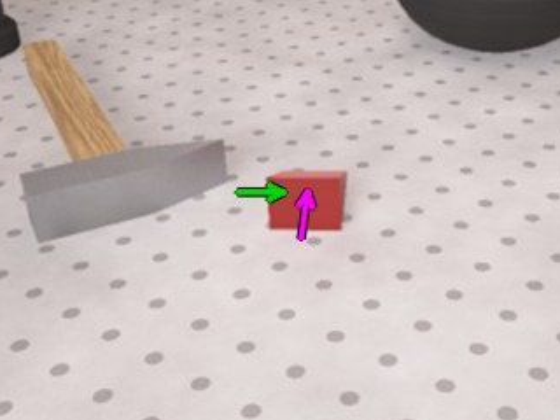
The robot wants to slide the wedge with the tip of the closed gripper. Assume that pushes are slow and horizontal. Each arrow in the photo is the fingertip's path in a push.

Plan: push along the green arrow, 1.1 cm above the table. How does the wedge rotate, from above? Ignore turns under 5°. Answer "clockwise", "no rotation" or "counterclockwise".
no rotation
